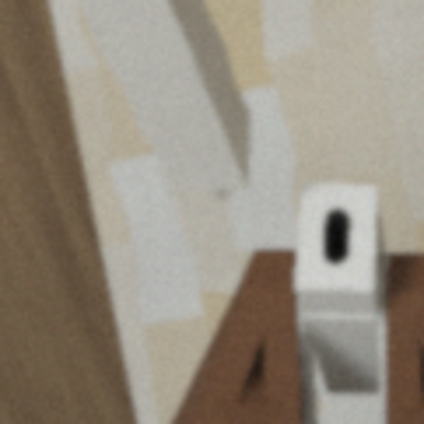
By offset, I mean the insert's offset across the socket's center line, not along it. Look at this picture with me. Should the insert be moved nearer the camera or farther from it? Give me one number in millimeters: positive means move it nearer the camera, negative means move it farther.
+7.2 mm

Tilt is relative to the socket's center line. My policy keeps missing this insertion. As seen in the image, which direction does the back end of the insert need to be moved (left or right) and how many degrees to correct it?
Right, 2 degrees

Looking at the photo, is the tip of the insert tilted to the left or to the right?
To the right.

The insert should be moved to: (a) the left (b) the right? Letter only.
b

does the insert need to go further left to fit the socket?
no

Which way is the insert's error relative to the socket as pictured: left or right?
Left
